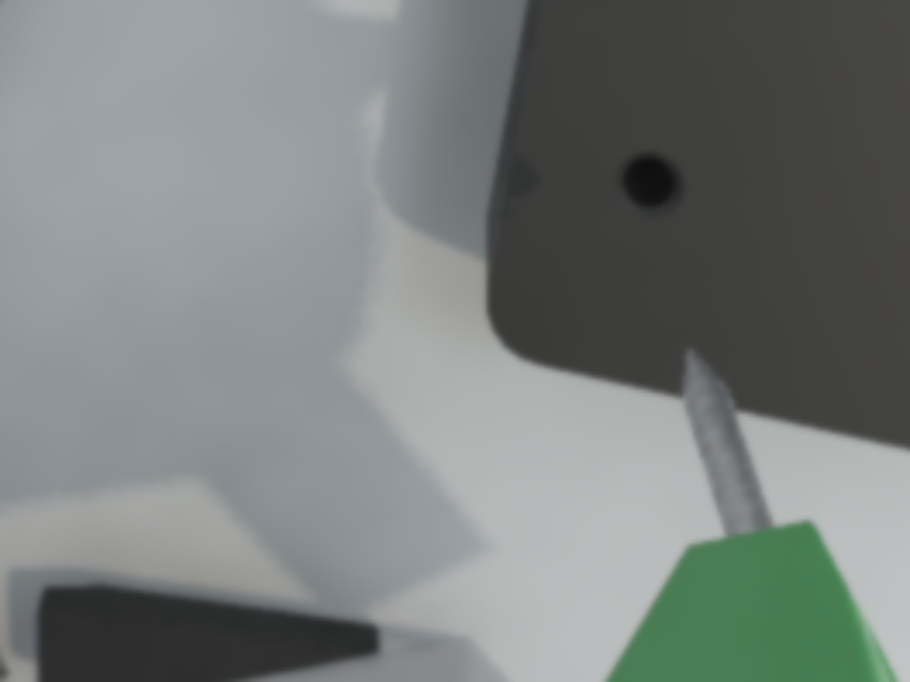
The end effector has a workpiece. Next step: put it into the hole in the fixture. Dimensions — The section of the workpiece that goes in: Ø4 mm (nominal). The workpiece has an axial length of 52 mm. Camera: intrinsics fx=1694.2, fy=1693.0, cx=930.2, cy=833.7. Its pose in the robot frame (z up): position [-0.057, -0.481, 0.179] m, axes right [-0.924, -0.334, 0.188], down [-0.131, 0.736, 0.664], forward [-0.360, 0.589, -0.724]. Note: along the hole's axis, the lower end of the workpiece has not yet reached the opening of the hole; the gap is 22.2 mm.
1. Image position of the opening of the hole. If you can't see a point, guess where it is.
[649, 185]

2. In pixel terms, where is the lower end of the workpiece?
[690, 351]

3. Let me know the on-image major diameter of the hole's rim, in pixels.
53 px

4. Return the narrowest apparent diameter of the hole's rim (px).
51 px

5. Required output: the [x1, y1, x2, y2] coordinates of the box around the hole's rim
[623, 159, 675, 211]

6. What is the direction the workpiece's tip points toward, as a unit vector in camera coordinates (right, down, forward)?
[-0.29, -0.81, 0.51]

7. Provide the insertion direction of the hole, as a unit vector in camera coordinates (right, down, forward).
[-0.19, -0.66, 0.72]

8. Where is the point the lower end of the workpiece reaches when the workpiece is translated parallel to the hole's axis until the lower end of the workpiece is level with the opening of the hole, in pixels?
[670, 245]

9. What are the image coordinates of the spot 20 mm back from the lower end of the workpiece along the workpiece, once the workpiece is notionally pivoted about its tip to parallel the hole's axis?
[712, 468]

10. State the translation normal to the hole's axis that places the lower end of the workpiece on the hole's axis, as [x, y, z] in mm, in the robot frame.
[3.3, -5.0, 0.0]

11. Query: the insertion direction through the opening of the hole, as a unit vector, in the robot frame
[0.00, 0.00, -1.00]

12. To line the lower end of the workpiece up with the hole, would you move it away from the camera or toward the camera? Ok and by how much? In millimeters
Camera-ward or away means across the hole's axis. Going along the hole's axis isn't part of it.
Toward, 6 mm

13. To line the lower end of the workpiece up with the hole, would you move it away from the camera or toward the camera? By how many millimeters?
Toward, 6 mm

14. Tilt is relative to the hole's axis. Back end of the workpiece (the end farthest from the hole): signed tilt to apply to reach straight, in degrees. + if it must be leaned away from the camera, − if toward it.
-15°

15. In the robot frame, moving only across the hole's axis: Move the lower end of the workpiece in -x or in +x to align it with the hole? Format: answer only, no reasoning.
+x
